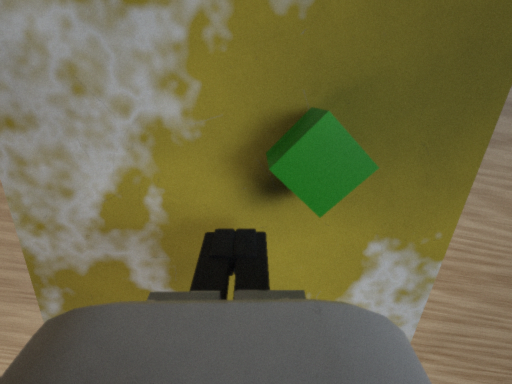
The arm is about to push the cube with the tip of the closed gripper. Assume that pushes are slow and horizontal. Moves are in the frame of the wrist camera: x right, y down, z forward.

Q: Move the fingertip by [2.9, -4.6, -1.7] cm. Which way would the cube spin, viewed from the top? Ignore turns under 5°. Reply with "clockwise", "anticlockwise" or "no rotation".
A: clockwise

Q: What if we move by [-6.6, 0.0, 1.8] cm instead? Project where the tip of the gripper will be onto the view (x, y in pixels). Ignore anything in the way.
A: [119, 232]

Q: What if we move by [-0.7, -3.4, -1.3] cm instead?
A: [216, 164]

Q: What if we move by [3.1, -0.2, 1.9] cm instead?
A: [294, 228]

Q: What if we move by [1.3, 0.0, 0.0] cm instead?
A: [262, 238]
